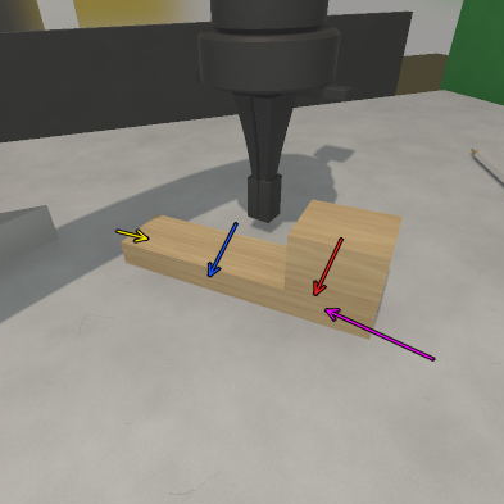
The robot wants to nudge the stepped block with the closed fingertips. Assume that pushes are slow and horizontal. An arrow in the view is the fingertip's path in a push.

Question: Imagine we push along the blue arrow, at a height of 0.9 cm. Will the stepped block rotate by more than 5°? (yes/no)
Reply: yes
